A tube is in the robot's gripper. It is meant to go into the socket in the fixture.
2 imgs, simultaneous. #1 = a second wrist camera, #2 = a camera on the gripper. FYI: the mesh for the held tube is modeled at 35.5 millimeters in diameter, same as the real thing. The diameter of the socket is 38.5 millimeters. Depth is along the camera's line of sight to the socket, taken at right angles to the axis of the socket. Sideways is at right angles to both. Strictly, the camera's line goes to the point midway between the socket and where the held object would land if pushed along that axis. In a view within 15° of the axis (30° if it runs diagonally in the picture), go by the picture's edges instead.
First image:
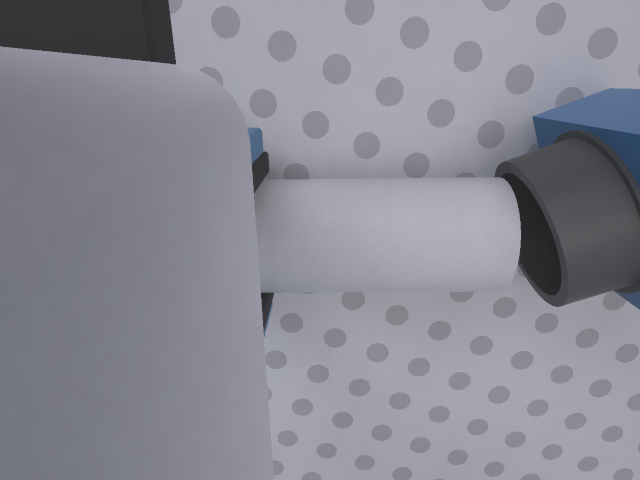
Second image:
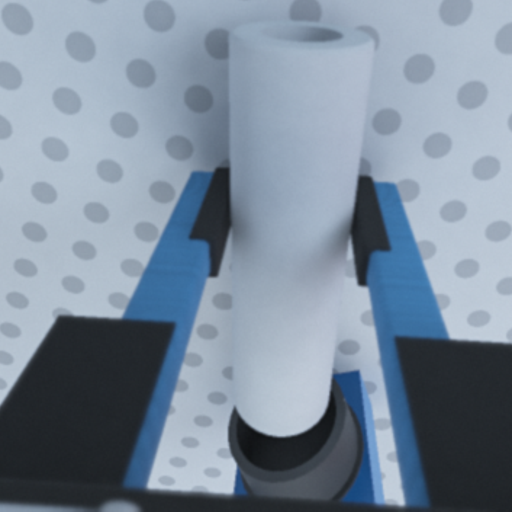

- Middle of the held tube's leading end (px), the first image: [496, 234]
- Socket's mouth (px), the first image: [526, 233]
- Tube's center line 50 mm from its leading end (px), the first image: [336, 235]
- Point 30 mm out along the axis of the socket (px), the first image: [429, 265]
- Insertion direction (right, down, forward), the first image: [0.94, -0.33, -0.13]
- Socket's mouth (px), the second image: [285, 415]
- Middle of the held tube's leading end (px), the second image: [281, 389]
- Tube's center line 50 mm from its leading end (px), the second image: [287, 285]
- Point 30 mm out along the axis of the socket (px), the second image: [259, 361]
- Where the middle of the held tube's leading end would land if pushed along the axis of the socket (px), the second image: [286, 401]
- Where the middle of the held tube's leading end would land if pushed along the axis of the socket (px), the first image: [518, 227]
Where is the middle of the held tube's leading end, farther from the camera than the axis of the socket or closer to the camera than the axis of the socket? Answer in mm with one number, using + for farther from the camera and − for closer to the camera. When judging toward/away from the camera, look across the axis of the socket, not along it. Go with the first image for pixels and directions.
5
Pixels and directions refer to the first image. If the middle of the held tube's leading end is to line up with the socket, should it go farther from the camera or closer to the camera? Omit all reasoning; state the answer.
Closer
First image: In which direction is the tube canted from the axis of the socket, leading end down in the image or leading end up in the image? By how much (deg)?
Down, 18 degrees
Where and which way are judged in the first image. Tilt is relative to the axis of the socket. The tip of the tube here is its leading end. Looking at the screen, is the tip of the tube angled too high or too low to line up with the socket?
Too low
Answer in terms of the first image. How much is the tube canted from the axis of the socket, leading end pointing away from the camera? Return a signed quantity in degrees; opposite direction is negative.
8
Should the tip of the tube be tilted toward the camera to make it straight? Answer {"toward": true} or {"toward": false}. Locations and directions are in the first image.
{"toward": true}
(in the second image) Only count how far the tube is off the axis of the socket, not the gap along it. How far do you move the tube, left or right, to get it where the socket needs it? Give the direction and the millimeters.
3 mm left
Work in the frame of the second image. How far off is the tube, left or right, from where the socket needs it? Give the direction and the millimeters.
3 mm right
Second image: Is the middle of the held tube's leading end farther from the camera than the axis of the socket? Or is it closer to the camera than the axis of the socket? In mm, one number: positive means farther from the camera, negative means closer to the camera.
5
